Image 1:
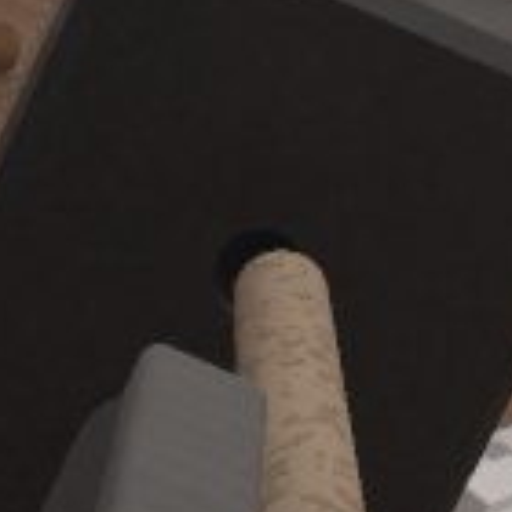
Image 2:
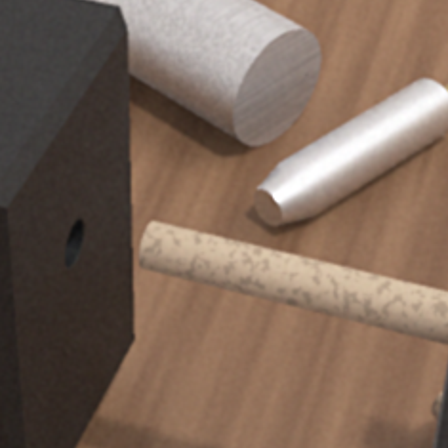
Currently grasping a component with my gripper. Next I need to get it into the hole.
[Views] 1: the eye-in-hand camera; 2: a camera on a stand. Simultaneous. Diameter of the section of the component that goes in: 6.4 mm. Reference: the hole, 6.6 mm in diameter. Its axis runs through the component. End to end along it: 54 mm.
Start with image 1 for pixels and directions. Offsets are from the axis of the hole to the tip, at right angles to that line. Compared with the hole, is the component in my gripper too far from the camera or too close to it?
It's too close to the camera.
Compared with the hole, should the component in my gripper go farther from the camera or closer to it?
It should go farther from the camera.
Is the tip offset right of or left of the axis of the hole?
Right
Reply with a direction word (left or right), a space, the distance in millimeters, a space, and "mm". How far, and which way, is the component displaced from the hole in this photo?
right 1.4 mm
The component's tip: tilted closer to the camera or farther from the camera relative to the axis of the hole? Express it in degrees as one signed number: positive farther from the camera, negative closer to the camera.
0
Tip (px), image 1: (280, 295)
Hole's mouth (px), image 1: (259, 274)
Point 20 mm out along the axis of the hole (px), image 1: (269, 404)
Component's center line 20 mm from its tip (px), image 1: (295, 443)
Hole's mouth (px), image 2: (74, 243)
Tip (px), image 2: (147, 244)
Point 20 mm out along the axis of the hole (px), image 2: (217, 278)
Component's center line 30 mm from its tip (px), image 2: (370, 299)
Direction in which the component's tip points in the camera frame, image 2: [-0.94, -0.22, 0.26]
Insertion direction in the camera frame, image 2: [-0.94, -0.22, 0.26]
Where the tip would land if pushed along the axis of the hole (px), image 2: (73, 226)
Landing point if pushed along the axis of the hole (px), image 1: (274, 236)
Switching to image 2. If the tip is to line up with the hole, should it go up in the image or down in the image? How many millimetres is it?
Down, 2.1 mm
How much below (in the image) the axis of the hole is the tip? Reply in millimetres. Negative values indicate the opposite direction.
-2.1
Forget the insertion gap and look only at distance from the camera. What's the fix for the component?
Move it away from the camera.
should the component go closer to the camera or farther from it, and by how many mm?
farther from the camera, 2.4 mm
